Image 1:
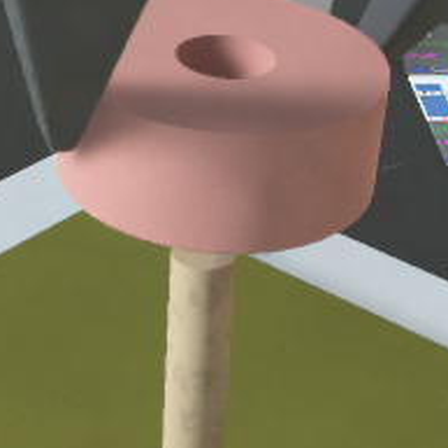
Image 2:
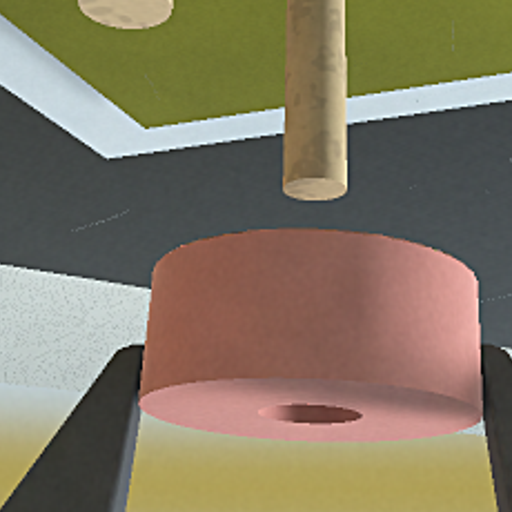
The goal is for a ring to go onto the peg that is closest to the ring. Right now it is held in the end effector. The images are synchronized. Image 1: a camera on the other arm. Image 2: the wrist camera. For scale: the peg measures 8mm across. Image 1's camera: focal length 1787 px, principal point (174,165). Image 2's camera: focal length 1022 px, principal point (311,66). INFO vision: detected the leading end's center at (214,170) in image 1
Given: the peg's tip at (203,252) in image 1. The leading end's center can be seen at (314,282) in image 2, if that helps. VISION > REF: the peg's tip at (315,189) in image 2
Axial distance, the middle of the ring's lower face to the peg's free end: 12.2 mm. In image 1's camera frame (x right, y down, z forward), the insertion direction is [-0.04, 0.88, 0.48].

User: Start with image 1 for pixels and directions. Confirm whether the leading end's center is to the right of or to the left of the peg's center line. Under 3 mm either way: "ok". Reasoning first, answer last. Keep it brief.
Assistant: Leading end at (214,170), peg at (203,252)
Gap along the axis ≈ 12.2 mm
Pushed straight on, it lands at (209,258)
Its miss has a component of 6.3 px to the right
Scale that way ≈ 8.13 px/mm
Offset = 6.3 / 8.13 = 0.8 mm
Final answer: ok

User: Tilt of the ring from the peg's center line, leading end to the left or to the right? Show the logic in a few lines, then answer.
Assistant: Leading end at (214,170)
10 mm back along its center line: (221,95)
If it were straight, that would be at (218,95)
The difference has a component of 3.1 px to the right
At about 8.57 px/mm, that's 3.1 / 8.57 = 0.4 mm
Its rear end leans asin(0.4 / 10) = 2° that way, so its leading end points to the left
Final answer: left
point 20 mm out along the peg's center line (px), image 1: (211,107)
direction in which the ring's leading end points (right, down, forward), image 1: [-0.07, 0.87, 0.48]
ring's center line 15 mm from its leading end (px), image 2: (310,413)
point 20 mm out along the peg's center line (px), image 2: (314,351)
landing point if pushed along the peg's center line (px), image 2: (315,185)
